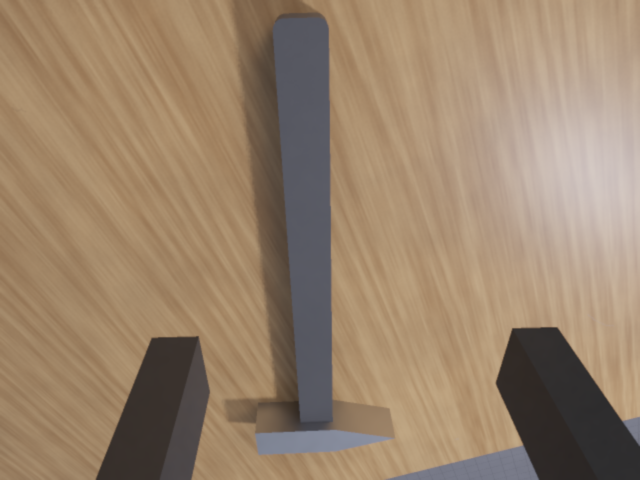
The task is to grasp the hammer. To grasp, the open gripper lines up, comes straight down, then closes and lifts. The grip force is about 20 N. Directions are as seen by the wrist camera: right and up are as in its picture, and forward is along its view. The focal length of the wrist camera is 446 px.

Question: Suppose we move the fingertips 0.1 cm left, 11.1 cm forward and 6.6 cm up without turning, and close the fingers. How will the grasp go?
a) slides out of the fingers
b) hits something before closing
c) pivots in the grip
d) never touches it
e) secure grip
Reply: c
